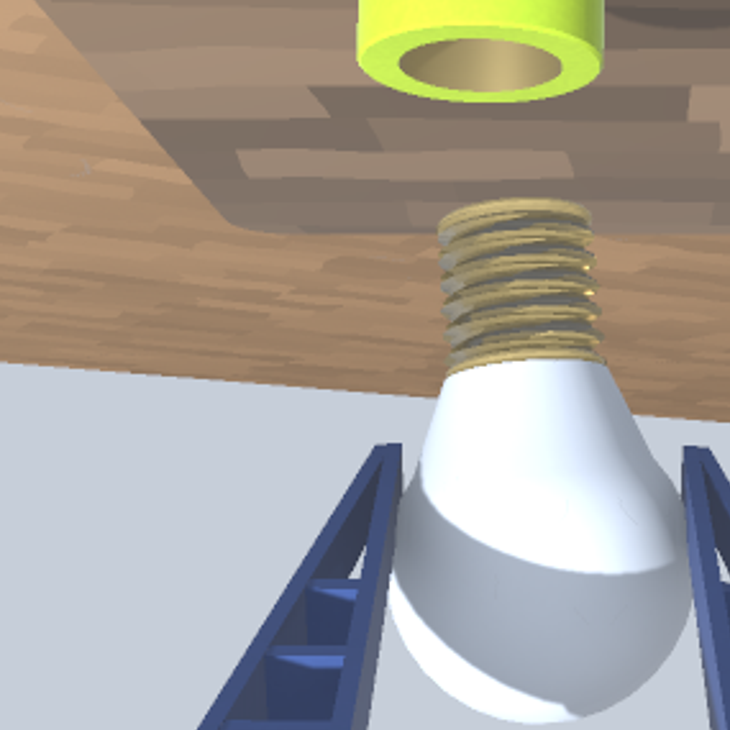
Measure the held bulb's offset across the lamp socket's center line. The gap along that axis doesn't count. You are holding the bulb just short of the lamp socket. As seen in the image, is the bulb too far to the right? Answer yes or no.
Yes

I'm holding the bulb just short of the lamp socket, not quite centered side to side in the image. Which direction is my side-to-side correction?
Leftward.

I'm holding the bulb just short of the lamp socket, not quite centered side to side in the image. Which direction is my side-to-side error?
Rightward.

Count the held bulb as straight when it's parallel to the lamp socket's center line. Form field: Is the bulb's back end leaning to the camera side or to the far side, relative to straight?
The back end leans 2° to the camera side.

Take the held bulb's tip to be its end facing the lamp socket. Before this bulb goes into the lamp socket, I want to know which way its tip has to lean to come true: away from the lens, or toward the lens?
Toward the lens

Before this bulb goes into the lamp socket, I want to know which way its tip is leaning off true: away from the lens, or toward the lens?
Away from the lens

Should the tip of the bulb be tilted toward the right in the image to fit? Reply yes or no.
yes

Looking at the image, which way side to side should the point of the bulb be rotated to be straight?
Right
